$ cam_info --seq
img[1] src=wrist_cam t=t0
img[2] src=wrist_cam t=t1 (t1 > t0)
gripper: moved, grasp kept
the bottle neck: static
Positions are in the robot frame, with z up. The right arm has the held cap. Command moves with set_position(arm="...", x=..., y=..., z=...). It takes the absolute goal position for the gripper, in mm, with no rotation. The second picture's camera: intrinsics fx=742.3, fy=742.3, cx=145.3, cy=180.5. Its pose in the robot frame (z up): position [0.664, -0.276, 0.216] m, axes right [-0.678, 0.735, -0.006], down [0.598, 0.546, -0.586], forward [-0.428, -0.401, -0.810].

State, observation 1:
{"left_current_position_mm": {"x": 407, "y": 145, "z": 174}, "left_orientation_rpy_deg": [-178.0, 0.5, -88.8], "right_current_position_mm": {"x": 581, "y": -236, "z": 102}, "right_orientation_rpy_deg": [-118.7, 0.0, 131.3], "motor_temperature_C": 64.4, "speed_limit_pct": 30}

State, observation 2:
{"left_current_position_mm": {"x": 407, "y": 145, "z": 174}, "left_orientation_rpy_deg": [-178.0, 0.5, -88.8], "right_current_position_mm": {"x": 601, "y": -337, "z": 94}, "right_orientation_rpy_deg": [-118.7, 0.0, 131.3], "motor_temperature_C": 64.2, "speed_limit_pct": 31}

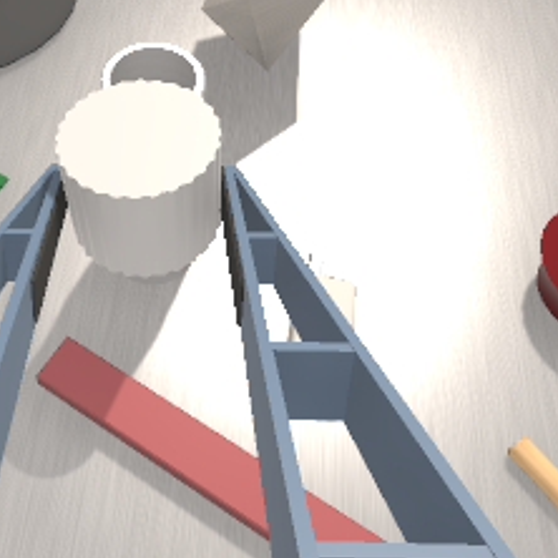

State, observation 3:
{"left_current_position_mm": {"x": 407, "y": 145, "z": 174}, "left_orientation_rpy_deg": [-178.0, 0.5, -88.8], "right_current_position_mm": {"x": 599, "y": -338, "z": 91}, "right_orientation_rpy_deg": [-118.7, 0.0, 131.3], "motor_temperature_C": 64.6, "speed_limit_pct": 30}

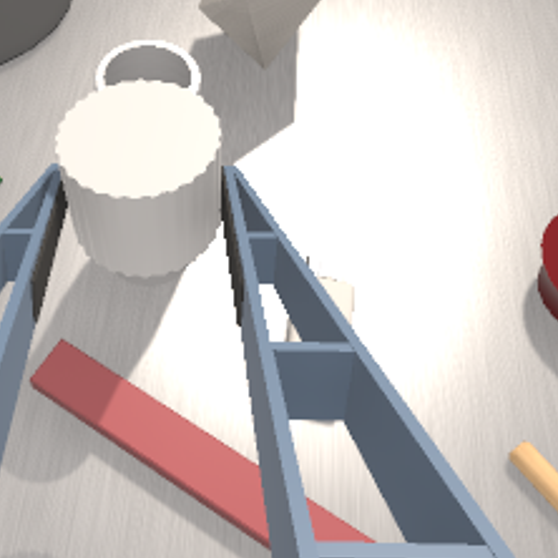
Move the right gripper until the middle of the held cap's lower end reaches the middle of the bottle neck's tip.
set_position(arm="right", x=568, y=-367, z=89)
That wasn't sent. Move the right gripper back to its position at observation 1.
set_position(arm="right", x=581, y=-236, z=102)
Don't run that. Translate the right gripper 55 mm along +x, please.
set_position(arm="right", x=654, y=-338, z=91)
